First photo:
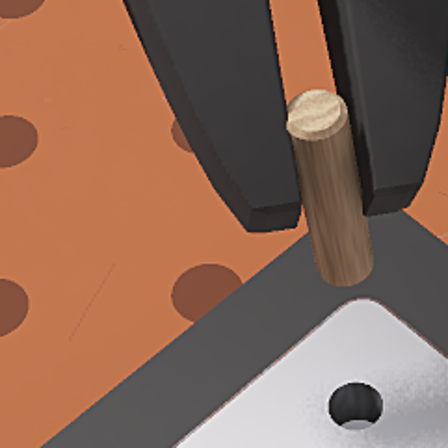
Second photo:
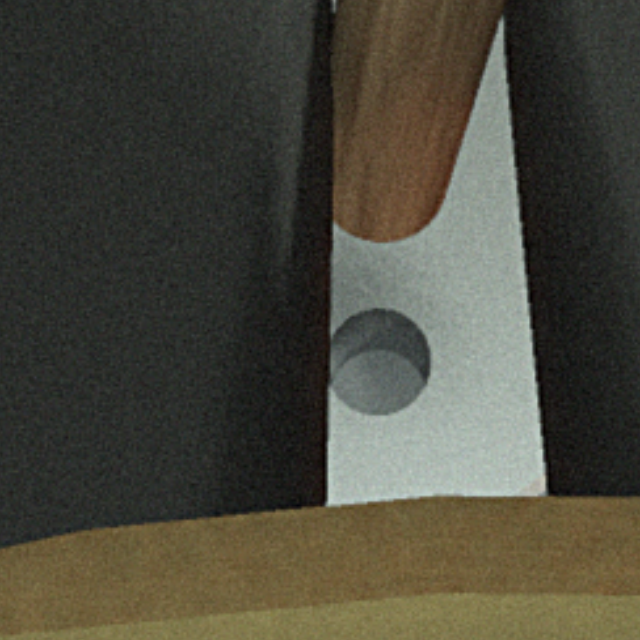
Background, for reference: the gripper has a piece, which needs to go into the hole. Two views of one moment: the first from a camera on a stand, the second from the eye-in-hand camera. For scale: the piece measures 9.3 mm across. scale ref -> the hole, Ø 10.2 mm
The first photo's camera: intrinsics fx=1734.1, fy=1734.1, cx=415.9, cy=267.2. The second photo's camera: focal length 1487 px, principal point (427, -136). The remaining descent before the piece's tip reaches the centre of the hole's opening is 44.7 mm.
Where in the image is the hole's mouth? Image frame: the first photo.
(355, 406)

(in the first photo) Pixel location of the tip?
(345, 265)

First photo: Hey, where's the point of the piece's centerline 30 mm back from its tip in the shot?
(322, 152)

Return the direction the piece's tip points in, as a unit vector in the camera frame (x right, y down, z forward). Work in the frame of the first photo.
[0.08, 0.56, 0.82]

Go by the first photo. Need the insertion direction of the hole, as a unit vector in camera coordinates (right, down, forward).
[0.01, 0.57, 0.82]

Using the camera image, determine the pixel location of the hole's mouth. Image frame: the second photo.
(378, 361)

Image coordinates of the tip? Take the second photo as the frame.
(380, 183)

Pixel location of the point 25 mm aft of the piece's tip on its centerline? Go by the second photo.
(415, 17)

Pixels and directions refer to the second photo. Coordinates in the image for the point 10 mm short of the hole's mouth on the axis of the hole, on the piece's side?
(378, 329)

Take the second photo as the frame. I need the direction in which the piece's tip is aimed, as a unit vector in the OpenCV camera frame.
[-0.11, 0.56, 0.82]

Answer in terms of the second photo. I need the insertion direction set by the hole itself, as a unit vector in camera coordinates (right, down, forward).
[-0.03, 0.56, 0.83]

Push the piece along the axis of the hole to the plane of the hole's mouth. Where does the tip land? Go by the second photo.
(378, 362)

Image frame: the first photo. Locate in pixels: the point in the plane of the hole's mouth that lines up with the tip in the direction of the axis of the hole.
(355, 405)

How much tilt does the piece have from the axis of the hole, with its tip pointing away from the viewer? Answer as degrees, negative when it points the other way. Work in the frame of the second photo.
0

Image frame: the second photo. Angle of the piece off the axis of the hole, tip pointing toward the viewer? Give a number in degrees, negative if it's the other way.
0

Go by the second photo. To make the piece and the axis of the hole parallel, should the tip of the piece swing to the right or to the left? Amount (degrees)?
Right, 4°

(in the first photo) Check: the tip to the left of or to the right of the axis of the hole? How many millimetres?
0 mm
